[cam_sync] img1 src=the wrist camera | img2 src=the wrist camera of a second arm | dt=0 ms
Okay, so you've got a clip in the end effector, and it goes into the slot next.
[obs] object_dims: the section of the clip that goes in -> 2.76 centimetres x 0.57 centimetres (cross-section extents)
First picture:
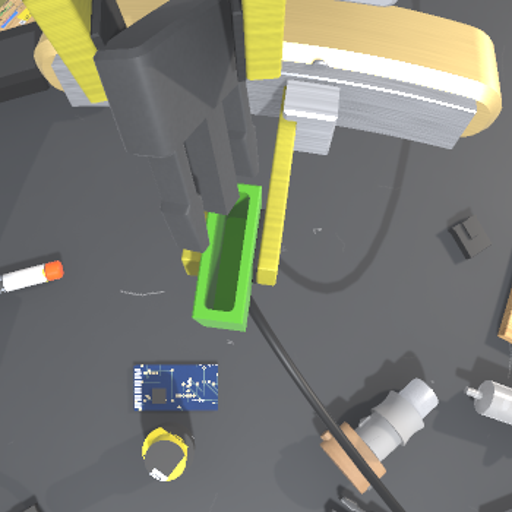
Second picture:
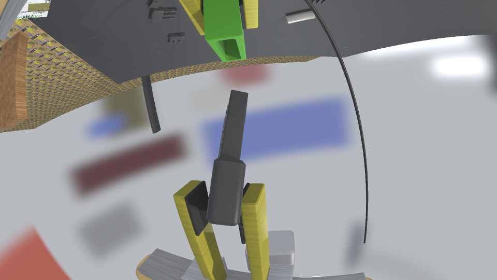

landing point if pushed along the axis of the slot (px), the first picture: x=228, y=236
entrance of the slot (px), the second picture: x=230, y=51
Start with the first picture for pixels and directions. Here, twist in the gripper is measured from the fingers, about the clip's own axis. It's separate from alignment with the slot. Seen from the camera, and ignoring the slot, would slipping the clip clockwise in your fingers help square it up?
No
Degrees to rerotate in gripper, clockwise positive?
-27.9°
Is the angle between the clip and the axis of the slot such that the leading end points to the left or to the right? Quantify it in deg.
right, 6.1 degrees
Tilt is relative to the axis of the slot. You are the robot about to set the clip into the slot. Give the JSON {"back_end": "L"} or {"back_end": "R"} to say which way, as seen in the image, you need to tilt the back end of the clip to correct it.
{"back_end": "R"}
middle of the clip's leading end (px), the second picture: x=234, y=108
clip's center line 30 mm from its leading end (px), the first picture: x=188, y=63
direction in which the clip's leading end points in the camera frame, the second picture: [0.11, -0.95, 0.31]
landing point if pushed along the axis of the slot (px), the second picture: x=228, y=49
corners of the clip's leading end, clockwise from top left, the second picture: x=231, y=89, x=248, y=93, x=236, y=121, x=224, y=119
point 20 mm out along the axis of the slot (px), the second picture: x=234, y=100
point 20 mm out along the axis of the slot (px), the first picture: x=220, y=225
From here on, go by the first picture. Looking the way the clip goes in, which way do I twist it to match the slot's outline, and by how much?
Counterclockwise, 13.8°
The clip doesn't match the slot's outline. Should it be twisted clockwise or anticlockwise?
anticlockwise
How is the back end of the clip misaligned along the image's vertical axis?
Tilted up
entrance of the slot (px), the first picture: x=227, y=249
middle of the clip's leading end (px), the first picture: x=220, y=205
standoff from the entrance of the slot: 23 mm
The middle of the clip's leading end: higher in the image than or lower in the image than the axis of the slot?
higher
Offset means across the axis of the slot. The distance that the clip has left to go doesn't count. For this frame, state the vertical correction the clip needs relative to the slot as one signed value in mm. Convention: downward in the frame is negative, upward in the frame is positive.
-3 mm
